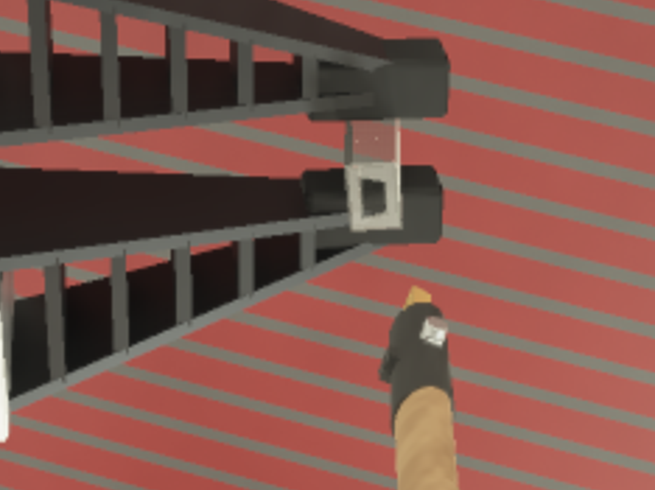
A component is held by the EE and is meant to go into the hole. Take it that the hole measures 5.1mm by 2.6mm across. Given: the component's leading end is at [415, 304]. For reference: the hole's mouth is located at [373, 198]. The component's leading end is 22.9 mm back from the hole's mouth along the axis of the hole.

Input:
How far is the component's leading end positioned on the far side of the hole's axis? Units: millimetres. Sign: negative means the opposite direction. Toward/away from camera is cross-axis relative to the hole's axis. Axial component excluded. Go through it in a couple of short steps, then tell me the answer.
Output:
Leading end at [415, 304], hole at [373, 198]
Gap along the axis ≈ 22.9 mm
Pushed straight in, it lands at [411, 194]
Its miss has a component of 3.8 px to the near side
Scale that way ≈ 7.98 px/mm
Offset = 3.8 / 7.98 = 0.5 mm
Answer: -0.5

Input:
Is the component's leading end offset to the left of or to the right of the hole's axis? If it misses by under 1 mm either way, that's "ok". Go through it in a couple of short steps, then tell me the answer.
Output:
Leading end at [415, 304], hole at [373, 198]
Gap along the axis ≈ 22.9 mm
Pushed straight in, it lands at [411, 194]
Its miss has a component of 38.8 px right
Scale that way ≈ 9.09 px/mm
Offset = 38.8 / 9.09 = 4.3 mm
Answer: right

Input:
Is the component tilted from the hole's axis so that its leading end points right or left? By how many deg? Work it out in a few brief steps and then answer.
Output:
Leading end at [415, 304]
20 mm back along its center line: [423, 423]
If it were straight, that would be at [418, 423]
The difference has a component of 4.3 px right
At about 11.2 px/mm, that's 4.3 / 11.2 = 0.4 mm
Its tail end leans asin(0.4 / 20) = 1° that way, so its leading end points left
Answer: left, 1 degree

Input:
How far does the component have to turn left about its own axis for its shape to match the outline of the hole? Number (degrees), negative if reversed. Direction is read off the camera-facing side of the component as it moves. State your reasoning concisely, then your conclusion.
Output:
Across its leading end, its midline runs from [405, 301] to [424, 307]
Matched to the hole, that would run from [404, 305] to [425, 303]
So it's rolled about 23° right
Answer: 23
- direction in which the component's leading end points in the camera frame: [-0.06, -0.46, 0.89]
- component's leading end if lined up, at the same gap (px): [372, 309]
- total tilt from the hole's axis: 1 degree
